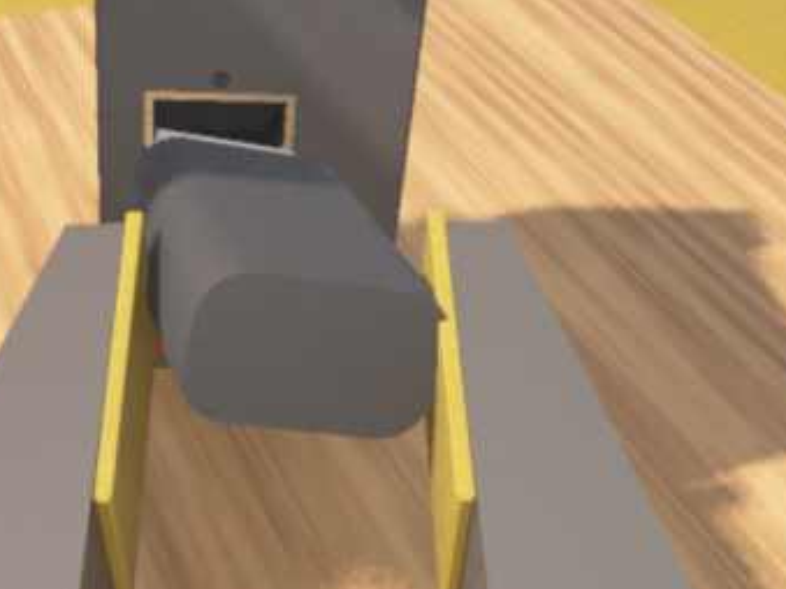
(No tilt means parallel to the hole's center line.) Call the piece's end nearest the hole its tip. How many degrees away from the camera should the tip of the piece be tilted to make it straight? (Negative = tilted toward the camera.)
-15°

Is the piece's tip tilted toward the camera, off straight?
No.

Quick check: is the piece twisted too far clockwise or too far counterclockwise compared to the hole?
clockwise

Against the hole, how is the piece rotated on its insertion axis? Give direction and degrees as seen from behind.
Clockwise 12°

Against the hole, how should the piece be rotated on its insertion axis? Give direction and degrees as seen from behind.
Anticlockwise 12°

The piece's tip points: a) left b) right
a

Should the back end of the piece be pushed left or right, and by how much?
Left, 10°

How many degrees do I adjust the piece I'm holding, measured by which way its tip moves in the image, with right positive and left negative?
10°

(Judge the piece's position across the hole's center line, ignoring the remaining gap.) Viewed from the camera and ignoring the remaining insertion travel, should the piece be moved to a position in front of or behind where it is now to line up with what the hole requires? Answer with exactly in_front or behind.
behind

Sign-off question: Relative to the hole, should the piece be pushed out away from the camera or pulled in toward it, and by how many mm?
Out away from the camera, 4.0 mm

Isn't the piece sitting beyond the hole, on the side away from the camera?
No
